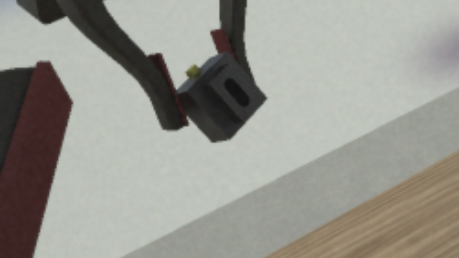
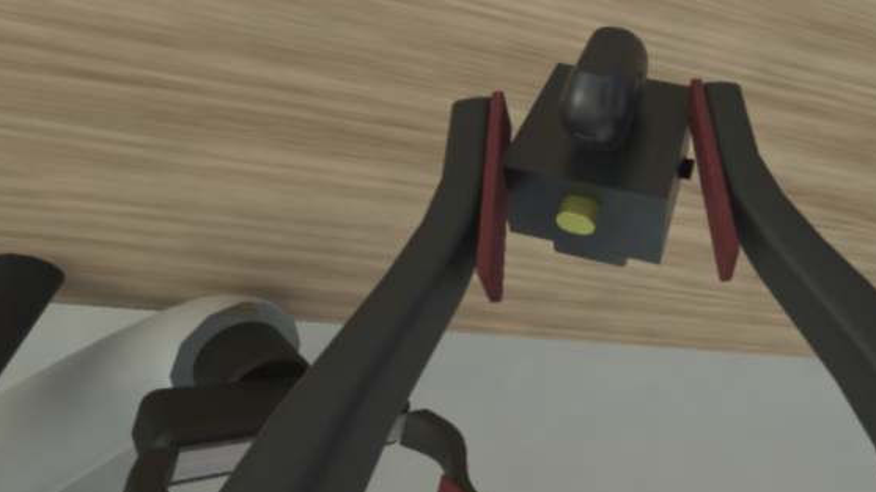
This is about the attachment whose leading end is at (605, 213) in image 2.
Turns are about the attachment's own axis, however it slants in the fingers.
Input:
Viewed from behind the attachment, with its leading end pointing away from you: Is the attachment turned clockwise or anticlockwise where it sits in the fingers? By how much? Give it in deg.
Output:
Clockwise, 18.8°

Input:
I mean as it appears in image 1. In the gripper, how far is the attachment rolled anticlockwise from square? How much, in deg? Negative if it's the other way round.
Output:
18.8

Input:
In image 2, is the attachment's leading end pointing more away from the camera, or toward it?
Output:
Away

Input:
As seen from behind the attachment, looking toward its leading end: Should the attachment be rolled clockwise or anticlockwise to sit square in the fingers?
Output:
Anticlockwise
